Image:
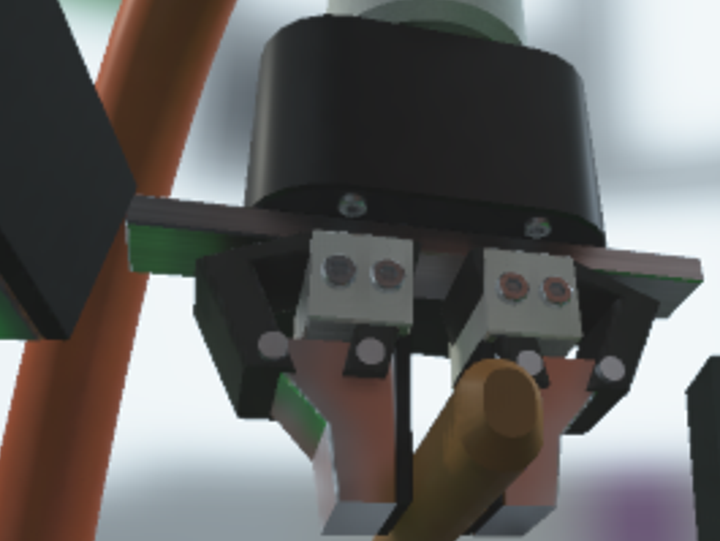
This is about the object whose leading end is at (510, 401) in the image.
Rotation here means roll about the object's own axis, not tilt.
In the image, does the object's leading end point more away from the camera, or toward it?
Toward
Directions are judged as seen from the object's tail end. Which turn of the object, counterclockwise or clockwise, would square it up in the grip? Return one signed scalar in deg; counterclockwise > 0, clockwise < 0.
-2
